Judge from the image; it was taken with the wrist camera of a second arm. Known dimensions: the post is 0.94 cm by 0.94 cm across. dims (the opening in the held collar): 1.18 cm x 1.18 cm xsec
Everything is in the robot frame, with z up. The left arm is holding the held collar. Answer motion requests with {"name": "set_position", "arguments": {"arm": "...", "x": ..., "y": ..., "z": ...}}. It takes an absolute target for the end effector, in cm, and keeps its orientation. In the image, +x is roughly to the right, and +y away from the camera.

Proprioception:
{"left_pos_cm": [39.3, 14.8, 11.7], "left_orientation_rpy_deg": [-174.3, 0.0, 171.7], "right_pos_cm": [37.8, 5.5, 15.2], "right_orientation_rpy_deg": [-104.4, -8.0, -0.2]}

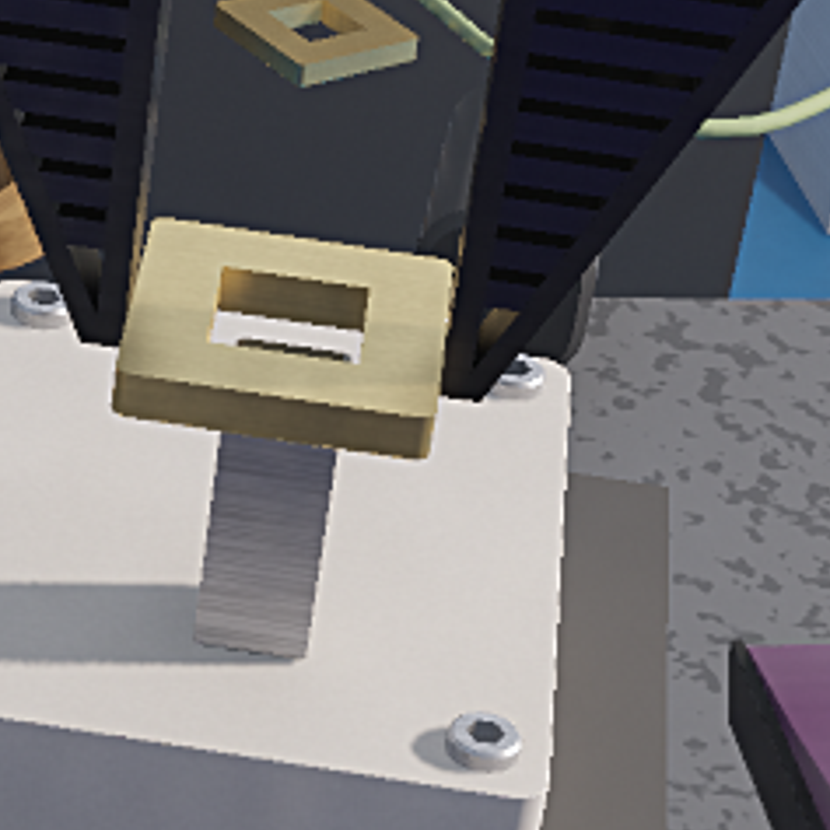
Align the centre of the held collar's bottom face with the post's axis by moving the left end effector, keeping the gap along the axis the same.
{"name": "set_position", "arguments": {"arm": "left", "x": 39.4, "y": 14.8, "z": 11.7}}
